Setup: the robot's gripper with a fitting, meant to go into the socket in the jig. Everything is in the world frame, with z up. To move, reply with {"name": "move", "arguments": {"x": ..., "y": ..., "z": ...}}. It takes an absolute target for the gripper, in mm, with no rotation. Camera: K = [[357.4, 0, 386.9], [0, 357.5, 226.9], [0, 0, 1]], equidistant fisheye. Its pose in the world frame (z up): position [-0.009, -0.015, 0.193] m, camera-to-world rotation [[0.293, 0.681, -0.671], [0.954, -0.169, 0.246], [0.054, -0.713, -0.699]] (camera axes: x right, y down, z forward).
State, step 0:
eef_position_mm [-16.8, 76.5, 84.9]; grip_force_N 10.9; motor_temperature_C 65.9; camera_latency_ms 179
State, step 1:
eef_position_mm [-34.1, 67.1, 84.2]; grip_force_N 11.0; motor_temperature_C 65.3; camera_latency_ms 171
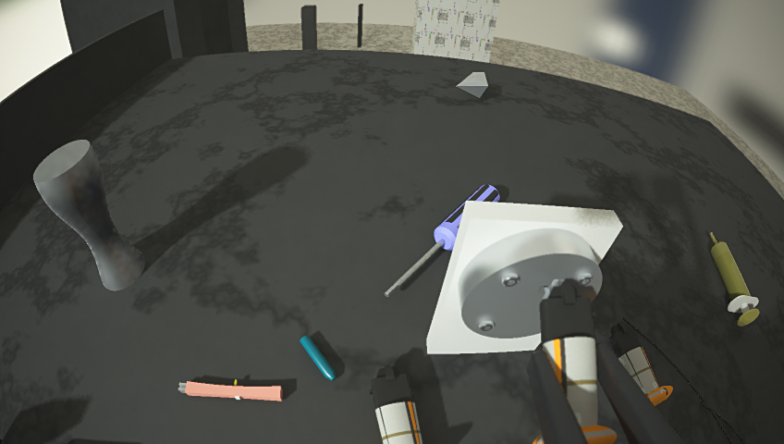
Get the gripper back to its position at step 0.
{"name": "move", "arguments": {"x": -16.8, "y": 76.5, "z": 84.9}}

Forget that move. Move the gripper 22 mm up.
{"name": "move", "arguments": {"x": -34.1, "y": 67.1, "z": 106.2}}
